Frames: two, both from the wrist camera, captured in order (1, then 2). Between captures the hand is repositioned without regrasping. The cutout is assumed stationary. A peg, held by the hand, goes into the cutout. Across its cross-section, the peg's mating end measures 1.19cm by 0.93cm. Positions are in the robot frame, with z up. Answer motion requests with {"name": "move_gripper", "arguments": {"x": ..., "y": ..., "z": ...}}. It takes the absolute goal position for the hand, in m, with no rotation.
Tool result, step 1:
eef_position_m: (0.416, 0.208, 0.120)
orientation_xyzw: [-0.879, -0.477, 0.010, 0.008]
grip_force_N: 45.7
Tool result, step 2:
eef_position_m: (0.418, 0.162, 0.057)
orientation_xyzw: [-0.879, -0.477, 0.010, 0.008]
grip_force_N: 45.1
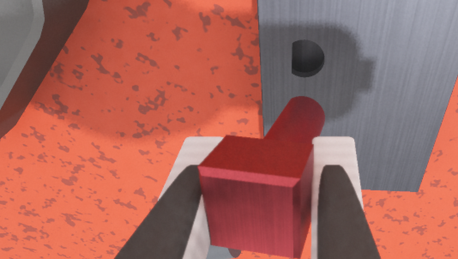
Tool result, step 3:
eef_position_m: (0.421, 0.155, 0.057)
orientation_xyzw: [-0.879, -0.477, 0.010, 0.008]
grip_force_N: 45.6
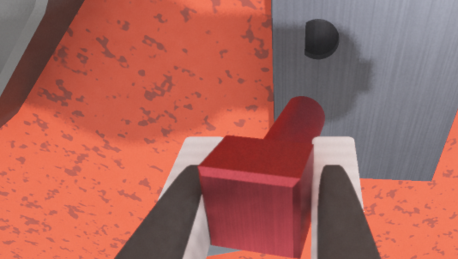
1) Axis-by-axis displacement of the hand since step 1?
(0.005, -0.053, -0.063)
